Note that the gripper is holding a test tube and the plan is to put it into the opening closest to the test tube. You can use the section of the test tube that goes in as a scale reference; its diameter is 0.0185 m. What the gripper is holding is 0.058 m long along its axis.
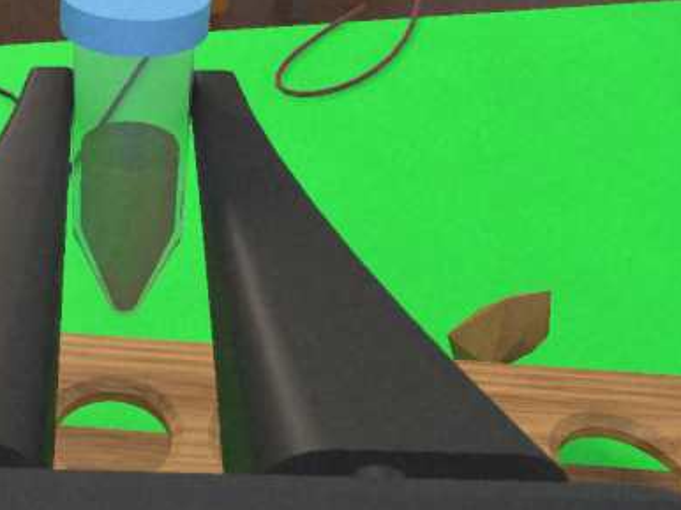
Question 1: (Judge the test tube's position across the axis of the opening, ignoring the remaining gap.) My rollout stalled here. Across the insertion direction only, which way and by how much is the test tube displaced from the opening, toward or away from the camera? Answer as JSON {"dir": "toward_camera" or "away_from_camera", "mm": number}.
{"dir": "away_from_camera", "mm": 1.6}
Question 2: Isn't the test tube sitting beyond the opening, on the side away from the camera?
Yes
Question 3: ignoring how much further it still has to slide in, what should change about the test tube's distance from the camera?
make it closer
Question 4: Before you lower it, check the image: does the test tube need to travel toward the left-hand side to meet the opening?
Yes
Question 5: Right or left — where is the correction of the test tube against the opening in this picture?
Left
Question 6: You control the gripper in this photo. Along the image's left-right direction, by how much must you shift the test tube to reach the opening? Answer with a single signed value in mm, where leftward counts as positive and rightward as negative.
+1.4 mm
